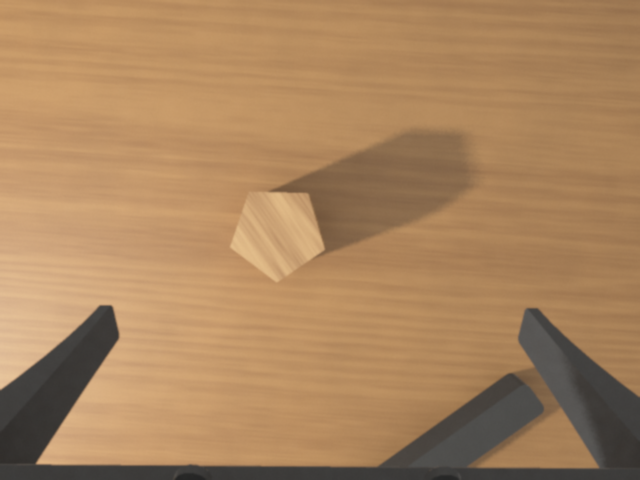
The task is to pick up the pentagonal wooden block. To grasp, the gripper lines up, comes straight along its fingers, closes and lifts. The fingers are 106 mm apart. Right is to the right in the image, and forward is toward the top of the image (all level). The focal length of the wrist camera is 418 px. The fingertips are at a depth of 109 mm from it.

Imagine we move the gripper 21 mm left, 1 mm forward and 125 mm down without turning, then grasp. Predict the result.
It slips out as the fingers close.

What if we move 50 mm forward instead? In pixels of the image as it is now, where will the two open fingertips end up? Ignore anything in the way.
(108, 126) and (528, 129)

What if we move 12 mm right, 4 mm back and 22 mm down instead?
(188, 313) and (524, 316)

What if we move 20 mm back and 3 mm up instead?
(114, 399) and (523, 402)

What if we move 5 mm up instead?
(106, 326) and (531, 329)
